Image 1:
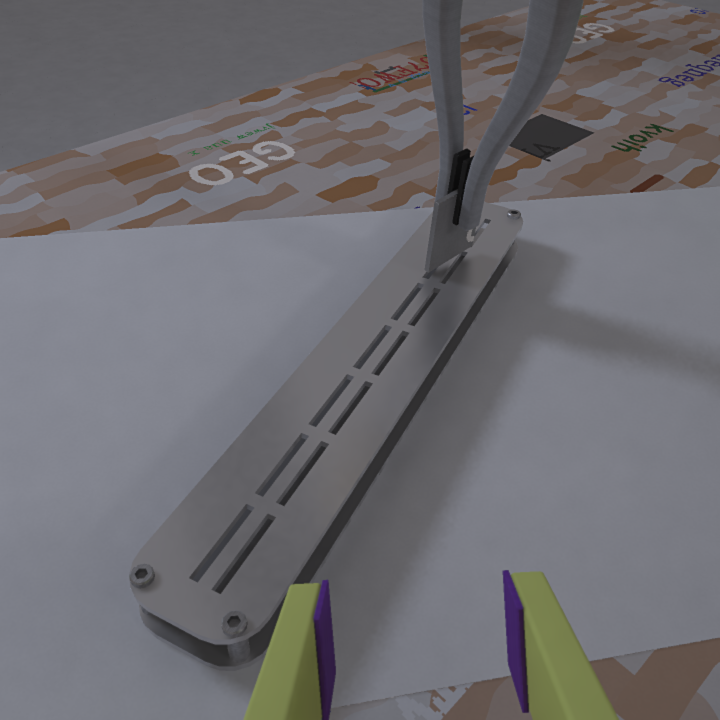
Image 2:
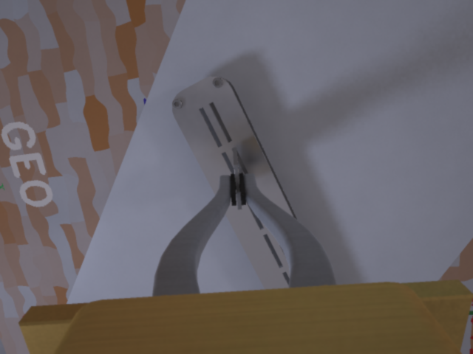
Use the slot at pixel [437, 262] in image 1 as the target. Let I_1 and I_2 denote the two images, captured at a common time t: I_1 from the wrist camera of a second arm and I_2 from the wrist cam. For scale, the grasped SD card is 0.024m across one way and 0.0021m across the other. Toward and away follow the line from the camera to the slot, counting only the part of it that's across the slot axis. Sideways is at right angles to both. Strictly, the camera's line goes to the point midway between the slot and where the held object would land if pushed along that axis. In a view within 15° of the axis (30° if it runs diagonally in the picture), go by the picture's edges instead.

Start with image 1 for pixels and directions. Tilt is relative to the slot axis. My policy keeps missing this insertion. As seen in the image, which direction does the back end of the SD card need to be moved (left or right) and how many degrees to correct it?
Left, 2 degrees

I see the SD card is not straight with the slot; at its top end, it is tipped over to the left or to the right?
It is tipped to the right.

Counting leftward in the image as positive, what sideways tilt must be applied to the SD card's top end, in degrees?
2°

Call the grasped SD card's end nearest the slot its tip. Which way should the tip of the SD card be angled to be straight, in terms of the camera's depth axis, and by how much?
Toward the camera, 9°

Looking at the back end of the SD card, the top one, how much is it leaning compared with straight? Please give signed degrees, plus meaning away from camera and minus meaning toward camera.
-9°

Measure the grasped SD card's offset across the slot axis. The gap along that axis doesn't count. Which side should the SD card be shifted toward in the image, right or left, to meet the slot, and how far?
Left, 3.9 mm

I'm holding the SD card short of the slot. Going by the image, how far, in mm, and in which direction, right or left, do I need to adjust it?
3.9 mm, left

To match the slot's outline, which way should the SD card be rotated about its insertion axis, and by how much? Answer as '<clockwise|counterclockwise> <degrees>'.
counterclockwise 22

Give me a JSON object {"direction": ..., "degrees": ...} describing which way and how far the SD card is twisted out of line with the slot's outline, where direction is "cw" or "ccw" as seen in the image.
{"direction": "cw", "degrees": 22}

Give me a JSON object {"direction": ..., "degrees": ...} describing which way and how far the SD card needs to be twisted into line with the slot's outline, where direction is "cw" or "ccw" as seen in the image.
{"direction": "ccw", "degrees": 22}
